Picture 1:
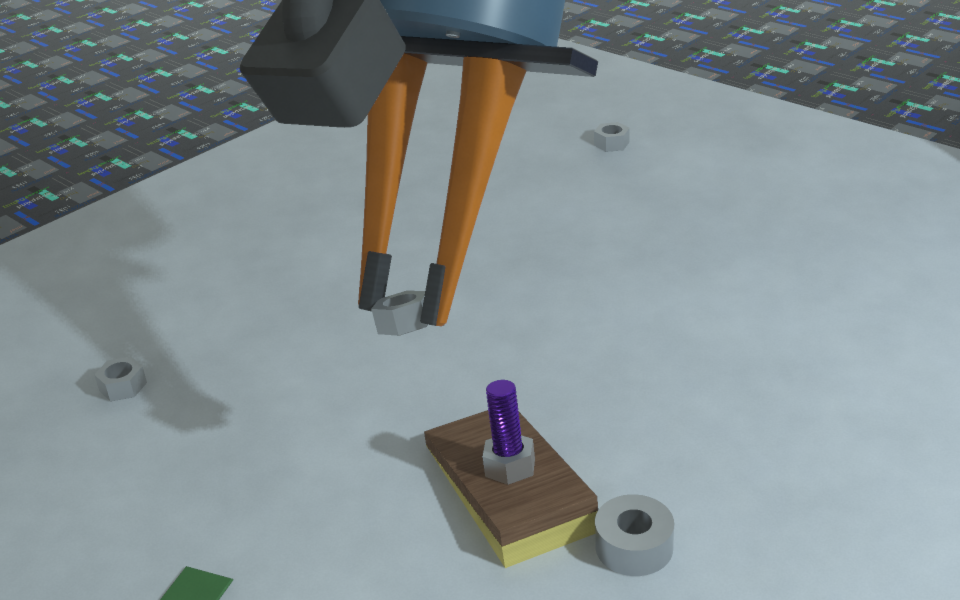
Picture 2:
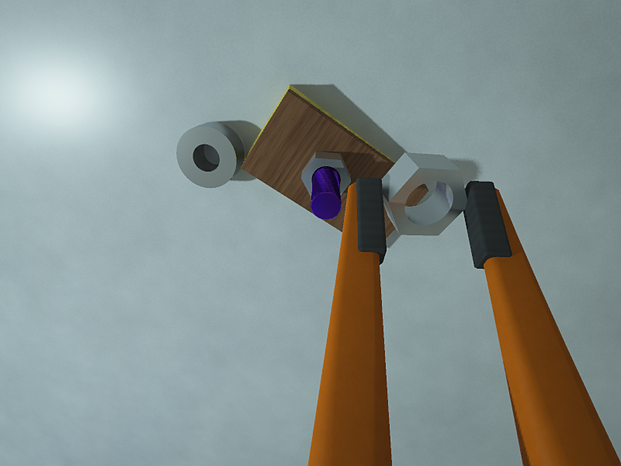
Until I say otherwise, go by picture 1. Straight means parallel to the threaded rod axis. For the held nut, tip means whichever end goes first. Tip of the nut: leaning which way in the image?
Right

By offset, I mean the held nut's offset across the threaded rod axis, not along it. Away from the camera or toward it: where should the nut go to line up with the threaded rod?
Away from it

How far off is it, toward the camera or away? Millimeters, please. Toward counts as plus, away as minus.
+2.6 mm

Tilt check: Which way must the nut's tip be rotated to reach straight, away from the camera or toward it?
The tip must be rotated 11° away from the camera.

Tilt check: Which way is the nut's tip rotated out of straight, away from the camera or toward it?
The tip is rotated 11° toward the camera.

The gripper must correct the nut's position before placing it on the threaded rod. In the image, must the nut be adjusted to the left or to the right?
To the right
